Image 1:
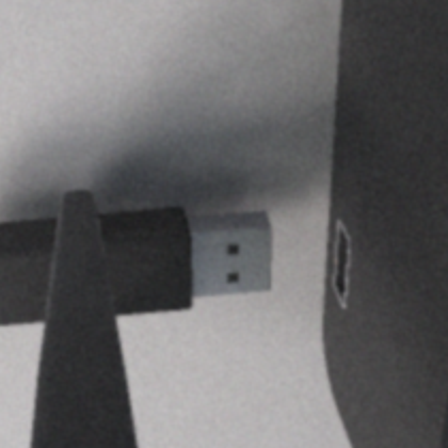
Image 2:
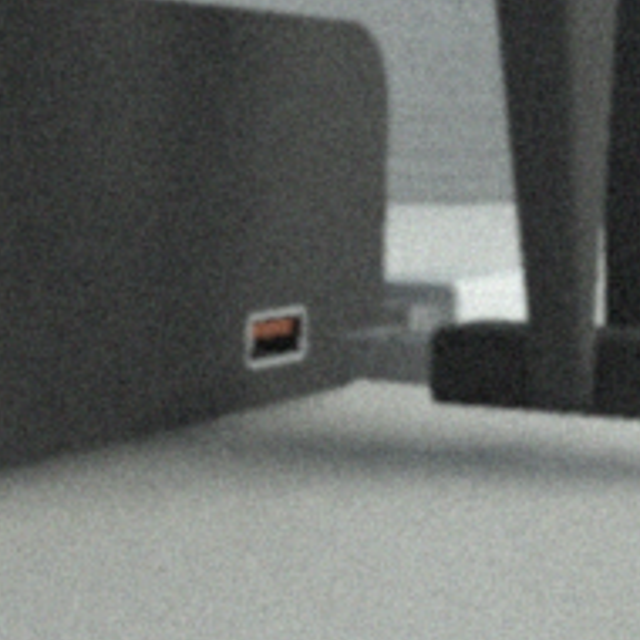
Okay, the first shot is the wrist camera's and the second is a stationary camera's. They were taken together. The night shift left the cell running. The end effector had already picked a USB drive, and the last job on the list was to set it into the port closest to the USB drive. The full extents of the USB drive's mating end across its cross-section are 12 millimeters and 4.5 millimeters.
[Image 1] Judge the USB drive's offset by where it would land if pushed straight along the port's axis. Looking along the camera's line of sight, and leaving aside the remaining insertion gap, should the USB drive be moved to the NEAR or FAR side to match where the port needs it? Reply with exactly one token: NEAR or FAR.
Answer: FAR
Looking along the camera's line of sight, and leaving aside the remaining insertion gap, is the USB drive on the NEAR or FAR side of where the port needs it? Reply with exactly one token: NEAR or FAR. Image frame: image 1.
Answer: NEAR
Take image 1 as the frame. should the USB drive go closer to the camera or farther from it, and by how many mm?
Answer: farther from the camera, 1.6 mm
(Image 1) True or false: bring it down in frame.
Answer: True
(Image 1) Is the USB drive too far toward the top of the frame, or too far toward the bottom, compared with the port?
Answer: Too far toward the top
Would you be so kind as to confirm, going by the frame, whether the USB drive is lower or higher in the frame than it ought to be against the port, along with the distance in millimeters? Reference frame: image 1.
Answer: Higher, 2.9 mm
